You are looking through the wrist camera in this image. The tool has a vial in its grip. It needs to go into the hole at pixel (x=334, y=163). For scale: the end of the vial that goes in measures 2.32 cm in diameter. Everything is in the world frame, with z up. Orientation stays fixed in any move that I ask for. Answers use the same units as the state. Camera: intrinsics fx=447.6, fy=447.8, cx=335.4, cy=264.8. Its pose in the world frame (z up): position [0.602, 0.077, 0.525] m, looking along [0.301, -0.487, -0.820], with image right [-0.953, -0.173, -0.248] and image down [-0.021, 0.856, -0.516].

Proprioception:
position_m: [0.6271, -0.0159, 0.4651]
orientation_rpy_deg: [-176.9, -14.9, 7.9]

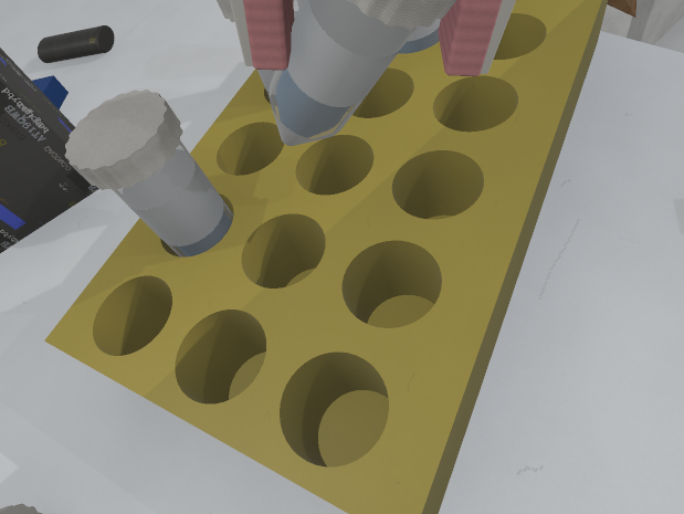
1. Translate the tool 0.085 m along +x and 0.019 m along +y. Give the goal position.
[0.7121, 0.0031, 0.4651]
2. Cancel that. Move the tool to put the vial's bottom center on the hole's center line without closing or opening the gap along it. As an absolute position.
[0.6147, -0.0141, 0.4651]
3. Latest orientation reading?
[-176.9, -14.9, 7.9]
